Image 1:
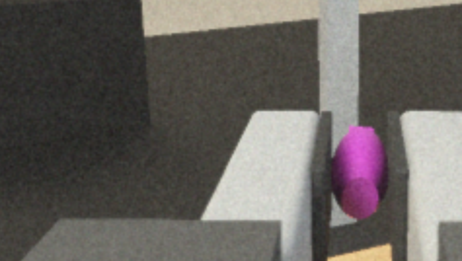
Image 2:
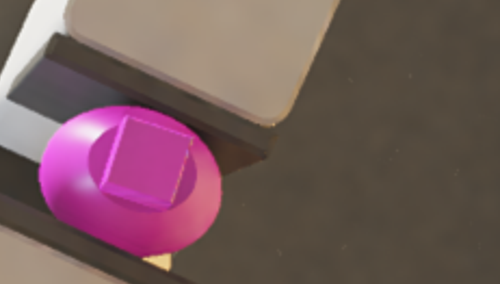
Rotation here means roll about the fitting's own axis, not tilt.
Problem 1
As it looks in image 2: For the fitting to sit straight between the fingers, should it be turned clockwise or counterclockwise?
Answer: clockwise
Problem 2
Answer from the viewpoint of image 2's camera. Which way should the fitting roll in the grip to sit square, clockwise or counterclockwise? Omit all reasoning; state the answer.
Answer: clockwise
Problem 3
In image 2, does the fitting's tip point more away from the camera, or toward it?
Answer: toward
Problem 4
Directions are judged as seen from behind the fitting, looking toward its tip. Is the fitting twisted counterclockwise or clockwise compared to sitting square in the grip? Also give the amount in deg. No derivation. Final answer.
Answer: 6° clockwise
